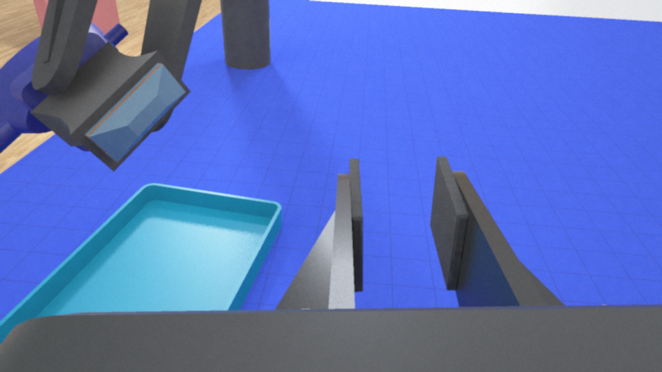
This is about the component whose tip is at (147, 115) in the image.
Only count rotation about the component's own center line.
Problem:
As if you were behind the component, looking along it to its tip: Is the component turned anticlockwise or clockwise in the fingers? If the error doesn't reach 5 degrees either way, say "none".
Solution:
Anticlockwise
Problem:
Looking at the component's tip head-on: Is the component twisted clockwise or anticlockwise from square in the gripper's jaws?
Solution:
Clockwise
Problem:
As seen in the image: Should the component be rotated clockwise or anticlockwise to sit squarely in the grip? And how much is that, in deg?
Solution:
Anticlockwise, 23.2 degrees
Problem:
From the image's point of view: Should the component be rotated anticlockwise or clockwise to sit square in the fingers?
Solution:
Anticlockwise
